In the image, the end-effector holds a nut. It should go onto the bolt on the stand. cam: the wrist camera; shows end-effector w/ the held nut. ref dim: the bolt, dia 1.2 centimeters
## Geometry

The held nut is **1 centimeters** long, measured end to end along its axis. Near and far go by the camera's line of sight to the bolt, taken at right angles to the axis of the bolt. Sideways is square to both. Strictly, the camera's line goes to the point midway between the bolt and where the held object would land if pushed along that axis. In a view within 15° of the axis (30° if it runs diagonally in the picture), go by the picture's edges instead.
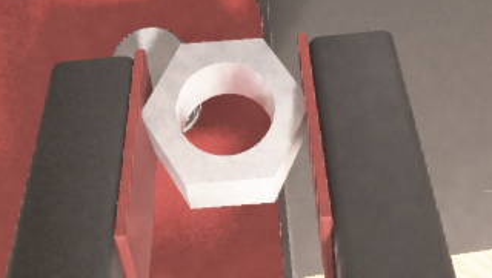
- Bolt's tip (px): [148, 60]
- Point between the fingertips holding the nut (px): [226, 78]
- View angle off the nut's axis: 21°
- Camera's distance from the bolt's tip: 13.6 cm
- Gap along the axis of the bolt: 2.3 mm
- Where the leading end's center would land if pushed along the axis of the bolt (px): [230, 142]
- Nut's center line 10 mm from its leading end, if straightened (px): [221, 109]
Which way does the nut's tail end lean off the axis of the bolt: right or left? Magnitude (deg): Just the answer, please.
Right, 3°
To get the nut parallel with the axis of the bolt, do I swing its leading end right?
Yes
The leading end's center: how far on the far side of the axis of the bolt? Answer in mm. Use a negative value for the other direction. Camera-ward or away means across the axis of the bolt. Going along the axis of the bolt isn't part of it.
-16.5
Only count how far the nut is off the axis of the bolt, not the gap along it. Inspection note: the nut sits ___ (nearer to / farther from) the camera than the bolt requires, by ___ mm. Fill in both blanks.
Nearer to, 16.5 mm
